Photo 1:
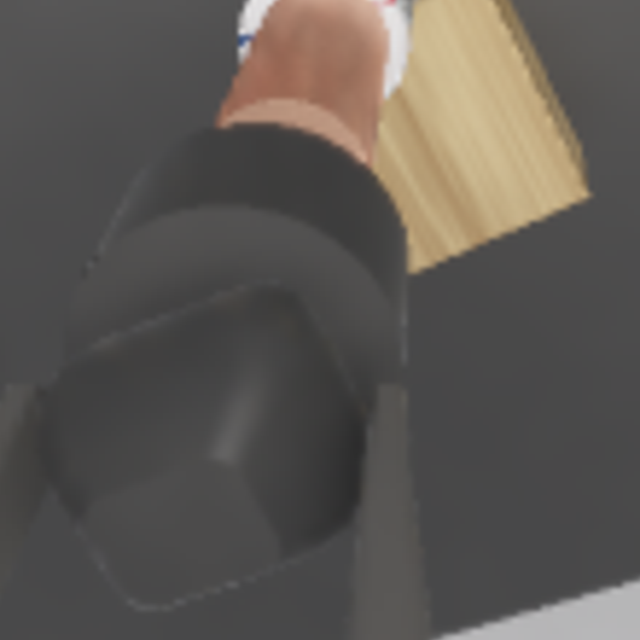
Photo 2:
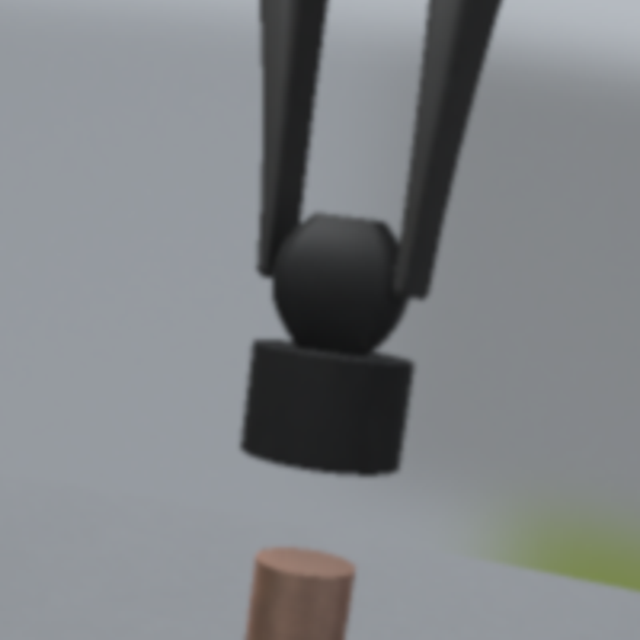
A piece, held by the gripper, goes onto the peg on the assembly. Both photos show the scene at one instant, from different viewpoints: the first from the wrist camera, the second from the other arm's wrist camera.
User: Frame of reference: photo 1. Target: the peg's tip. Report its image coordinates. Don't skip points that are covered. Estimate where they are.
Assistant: x=285, y=178
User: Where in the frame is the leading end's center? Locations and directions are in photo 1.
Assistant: x=262, y=257
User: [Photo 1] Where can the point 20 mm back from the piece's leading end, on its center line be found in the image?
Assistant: x=236, y=350
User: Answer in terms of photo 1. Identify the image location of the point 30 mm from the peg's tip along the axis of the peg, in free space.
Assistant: x=252, y=293
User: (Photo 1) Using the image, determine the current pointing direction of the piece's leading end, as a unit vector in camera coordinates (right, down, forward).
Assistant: [0.00, -0.36, 0.93]
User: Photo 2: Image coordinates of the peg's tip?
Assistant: x=305, y=561
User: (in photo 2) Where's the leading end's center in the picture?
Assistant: x=320, y=457
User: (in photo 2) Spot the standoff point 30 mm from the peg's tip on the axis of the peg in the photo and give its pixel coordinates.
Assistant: x=325, y=417
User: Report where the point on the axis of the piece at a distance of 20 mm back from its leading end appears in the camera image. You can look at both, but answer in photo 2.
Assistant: x=333, y=359
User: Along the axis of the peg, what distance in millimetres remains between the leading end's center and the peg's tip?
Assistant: 21.8 mm
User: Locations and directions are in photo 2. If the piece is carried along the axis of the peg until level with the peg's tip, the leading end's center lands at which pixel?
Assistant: x=305, y=561
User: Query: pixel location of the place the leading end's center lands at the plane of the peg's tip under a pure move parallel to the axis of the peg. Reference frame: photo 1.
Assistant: x=285, y=178
